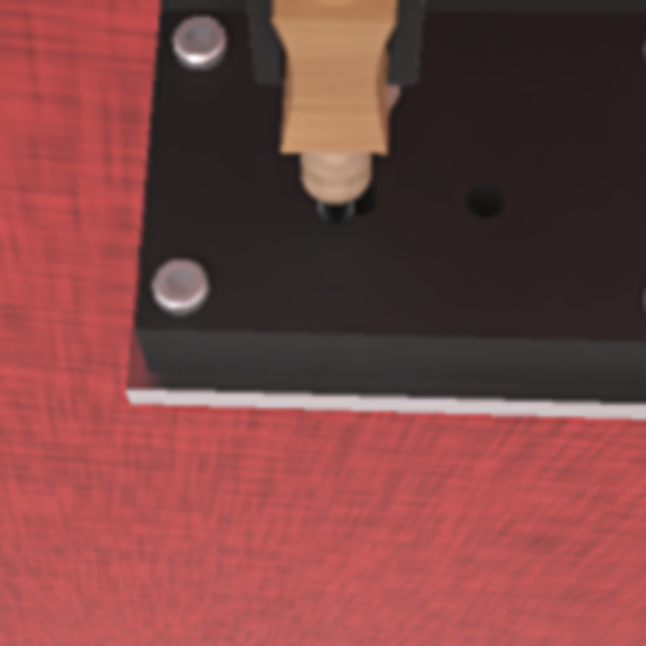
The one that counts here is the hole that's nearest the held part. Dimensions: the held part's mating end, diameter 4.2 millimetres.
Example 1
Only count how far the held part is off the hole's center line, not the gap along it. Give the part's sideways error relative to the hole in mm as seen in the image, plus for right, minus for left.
-2.8 mm
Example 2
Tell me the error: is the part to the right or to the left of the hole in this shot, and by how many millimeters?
To the left, 2.8 millimeters
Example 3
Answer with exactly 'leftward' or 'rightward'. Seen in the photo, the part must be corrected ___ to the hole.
rightward
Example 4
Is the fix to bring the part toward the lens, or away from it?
Away from the lens, 2.3 mm.
